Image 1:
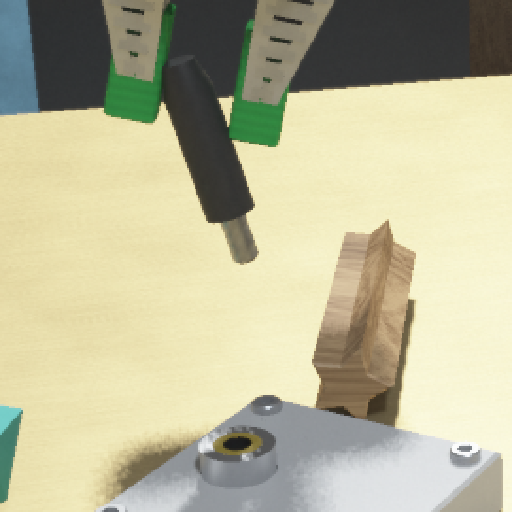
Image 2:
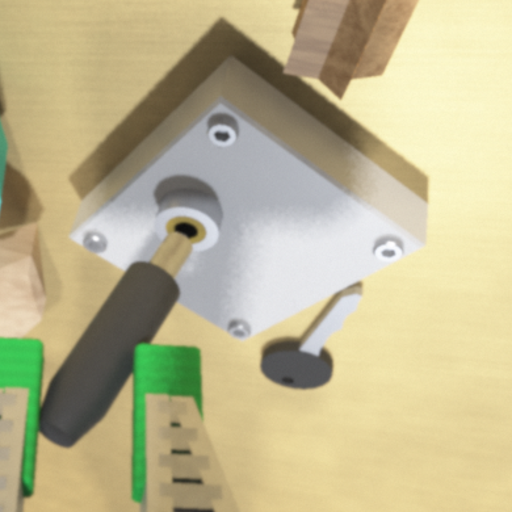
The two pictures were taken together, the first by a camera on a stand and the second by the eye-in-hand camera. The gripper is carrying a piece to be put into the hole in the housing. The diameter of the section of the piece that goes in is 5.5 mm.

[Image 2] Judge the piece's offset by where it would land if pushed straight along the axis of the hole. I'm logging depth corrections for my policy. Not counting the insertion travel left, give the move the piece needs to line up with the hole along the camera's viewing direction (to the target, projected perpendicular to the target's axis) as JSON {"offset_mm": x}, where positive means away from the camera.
{"offset_mm": 29}
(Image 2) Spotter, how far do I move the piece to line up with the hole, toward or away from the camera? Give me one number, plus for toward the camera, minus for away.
-29 mm
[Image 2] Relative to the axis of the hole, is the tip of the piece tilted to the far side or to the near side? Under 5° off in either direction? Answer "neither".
neither
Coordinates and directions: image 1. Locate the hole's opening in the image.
[237, 443]
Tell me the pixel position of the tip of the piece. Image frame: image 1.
[247, 260]
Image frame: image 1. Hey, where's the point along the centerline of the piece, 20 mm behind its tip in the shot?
[216, 172]
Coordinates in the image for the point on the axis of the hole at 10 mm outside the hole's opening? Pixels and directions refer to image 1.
[234, 398]
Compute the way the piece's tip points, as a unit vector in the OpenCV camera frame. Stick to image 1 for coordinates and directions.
[0.24, 0.90, 0.37]
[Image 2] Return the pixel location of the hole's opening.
[186, 230]
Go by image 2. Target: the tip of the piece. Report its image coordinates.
[181, 240]
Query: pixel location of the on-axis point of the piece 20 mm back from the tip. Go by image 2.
[129, 320]
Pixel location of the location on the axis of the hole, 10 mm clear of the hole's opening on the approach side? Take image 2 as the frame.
[177, 263]
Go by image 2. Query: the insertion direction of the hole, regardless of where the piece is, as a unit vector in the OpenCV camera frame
[0.25, -0.83, 0.51]
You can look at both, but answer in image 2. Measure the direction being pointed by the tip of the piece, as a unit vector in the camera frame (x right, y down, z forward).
[0.48, -0.73, 0.48]
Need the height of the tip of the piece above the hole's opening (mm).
27
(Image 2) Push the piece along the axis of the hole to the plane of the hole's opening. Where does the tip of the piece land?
[208, 136]
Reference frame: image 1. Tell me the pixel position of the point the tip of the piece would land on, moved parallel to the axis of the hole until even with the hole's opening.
[254, 378]
